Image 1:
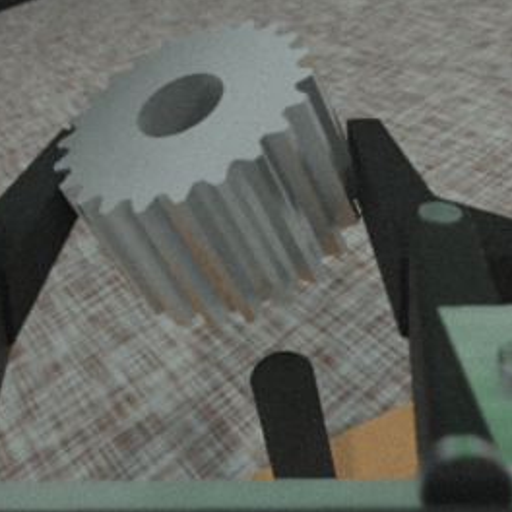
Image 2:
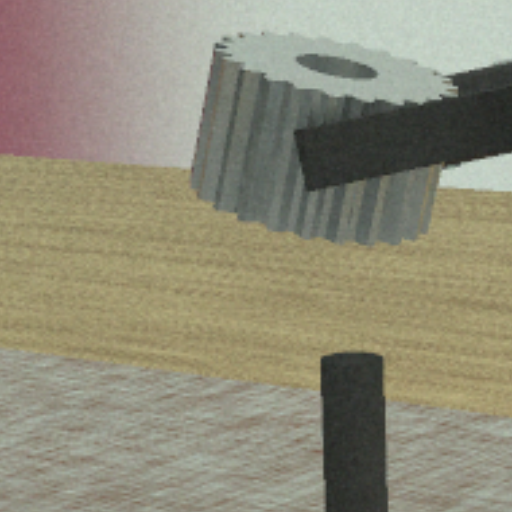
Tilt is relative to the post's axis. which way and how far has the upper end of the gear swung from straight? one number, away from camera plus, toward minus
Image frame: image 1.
-8°
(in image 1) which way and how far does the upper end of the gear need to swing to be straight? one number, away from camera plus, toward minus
+8°
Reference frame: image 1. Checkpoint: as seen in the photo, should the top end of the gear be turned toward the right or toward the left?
right
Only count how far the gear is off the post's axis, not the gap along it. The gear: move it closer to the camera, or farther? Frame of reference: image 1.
Closer
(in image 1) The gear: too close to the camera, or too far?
Too far
